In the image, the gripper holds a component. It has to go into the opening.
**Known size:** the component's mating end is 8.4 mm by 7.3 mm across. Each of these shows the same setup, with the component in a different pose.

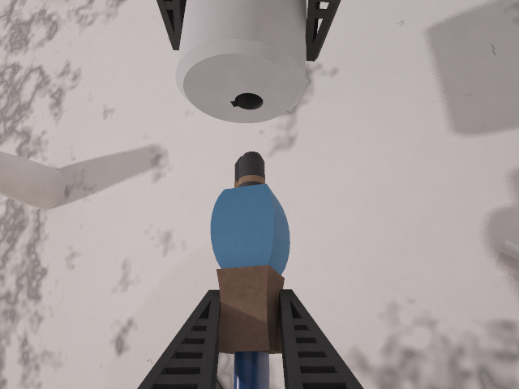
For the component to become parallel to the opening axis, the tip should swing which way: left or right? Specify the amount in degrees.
right, 3°

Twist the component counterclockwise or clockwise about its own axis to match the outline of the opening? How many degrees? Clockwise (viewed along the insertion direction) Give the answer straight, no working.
counterclockwise, 1°

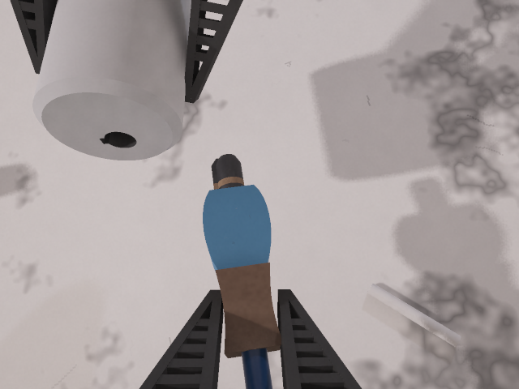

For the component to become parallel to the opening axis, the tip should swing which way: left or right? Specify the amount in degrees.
right, 8°

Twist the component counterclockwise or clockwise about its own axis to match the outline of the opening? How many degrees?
counterclockwise, 7°

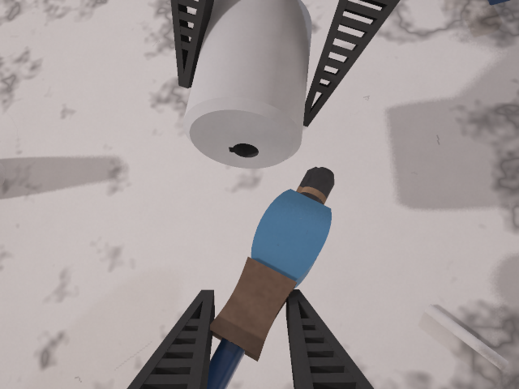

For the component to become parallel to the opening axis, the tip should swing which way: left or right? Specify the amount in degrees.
left, 21°

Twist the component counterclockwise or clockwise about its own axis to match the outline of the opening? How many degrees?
counterclockwise, 6°
